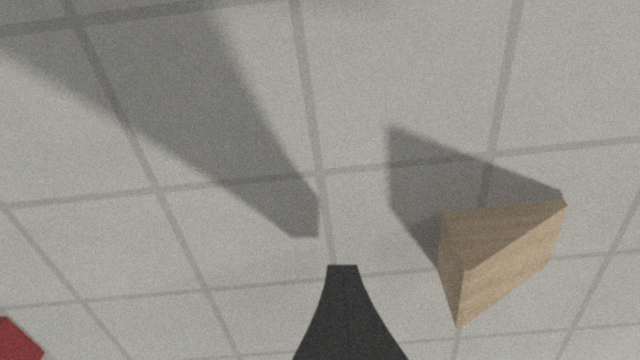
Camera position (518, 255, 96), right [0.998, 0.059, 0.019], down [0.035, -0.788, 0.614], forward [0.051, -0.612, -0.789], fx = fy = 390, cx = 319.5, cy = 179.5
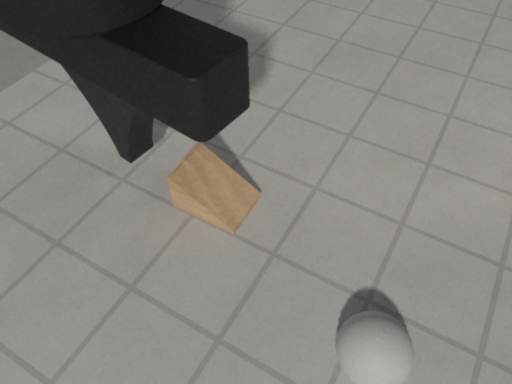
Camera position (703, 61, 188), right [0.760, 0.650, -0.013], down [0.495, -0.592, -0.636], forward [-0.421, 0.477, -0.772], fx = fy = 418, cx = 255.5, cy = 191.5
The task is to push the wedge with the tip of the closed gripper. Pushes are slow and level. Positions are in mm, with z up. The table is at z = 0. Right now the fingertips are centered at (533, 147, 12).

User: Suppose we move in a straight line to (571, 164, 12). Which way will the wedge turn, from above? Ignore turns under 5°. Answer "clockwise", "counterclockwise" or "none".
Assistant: clockwise

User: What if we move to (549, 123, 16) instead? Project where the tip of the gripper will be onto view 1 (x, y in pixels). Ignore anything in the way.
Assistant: (377, 330)
